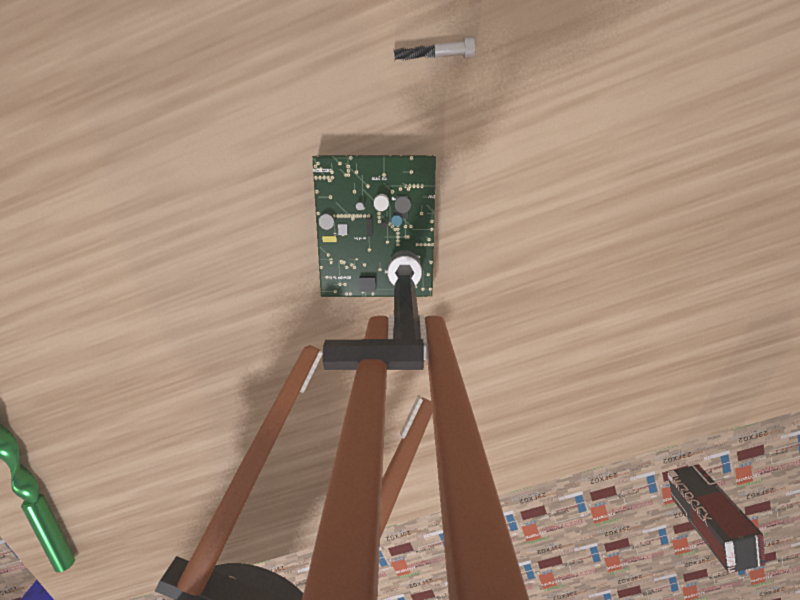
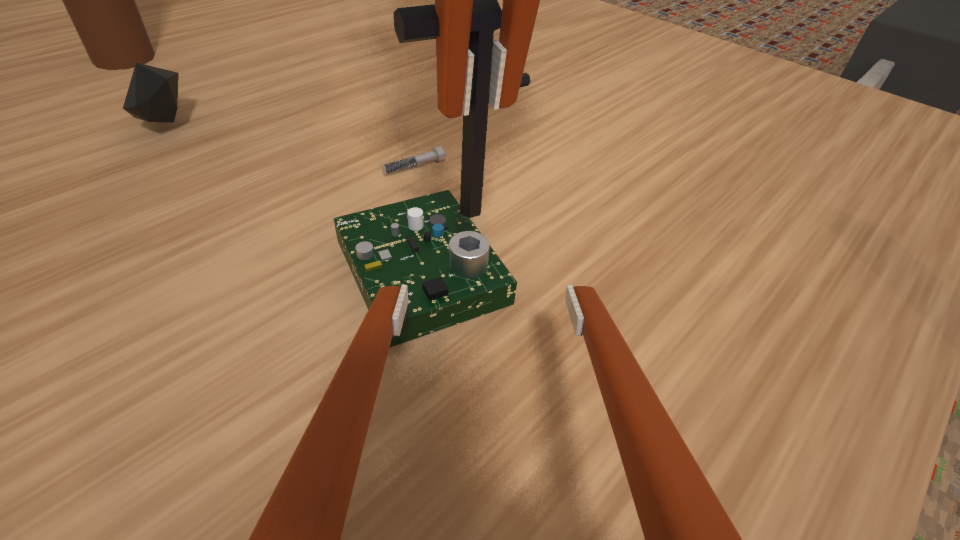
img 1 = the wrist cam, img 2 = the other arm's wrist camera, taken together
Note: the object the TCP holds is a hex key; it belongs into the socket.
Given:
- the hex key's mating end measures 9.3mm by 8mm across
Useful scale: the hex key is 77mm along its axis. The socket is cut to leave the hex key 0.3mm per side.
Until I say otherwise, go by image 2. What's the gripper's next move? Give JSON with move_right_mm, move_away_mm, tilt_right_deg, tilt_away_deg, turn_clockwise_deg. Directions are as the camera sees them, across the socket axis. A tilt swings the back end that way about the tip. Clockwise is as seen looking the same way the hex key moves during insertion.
{"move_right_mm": 0.2, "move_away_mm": 0.1, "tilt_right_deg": 0, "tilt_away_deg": 0, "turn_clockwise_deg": 0}
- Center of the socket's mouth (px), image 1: (404, 273)
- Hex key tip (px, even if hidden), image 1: (404, 283)
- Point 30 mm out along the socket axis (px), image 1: (405, 292)
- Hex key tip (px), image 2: (470, 211)
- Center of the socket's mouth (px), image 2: (469, 243)
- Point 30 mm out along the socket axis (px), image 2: (472, 183)
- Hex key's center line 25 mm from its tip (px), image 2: (473, 156)
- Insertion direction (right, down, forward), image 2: [-0.05, 0.71, 0.70]
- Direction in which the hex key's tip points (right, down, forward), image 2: [-0.05, 0.71, 0.70]
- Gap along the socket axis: 0.0168 m
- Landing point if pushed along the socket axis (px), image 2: (468, 243)
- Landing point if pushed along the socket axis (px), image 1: (404, 273)
